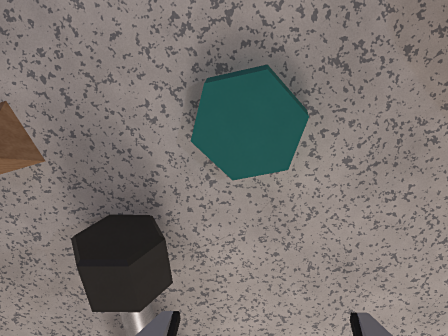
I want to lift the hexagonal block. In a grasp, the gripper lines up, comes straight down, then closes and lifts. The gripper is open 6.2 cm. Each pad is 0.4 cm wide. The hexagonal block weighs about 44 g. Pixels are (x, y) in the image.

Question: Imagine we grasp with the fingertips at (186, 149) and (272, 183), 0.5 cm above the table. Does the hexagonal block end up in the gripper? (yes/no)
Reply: no
